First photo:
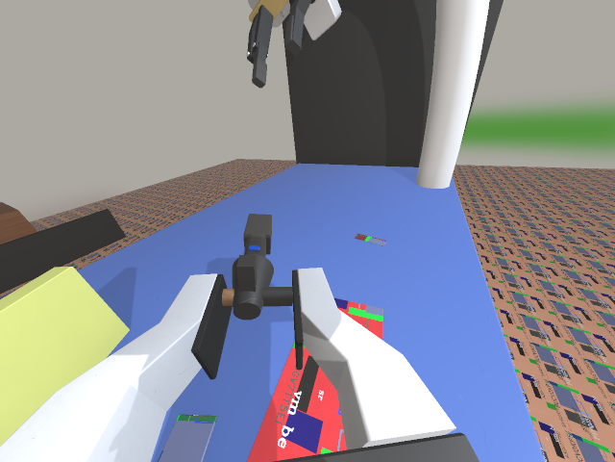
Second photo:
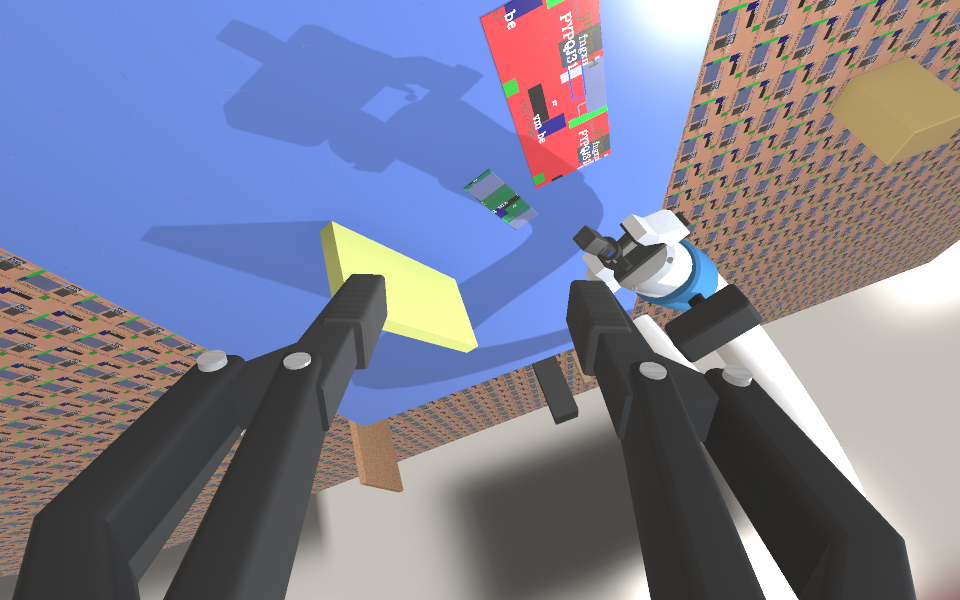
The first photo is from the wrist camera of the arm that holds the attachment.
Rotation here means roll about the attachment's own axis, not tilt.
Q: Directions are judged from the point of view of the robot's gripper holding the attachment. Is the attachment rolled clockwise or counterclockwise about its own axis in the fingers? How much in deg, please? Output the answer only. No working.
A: 5° clockwise

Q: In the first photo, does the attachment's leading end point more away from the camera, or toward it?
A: Away

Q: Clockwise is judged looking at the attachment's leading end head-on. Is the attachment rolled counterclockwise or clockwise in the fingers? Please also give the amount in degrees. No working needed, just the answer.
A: 5° counterclockwise

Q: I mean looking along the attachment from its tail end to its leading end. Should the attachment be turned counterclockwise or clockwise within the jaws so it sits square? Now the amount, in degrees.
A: 5° counterclockwise

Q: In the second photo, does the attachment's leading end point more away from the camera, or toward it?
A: Toward
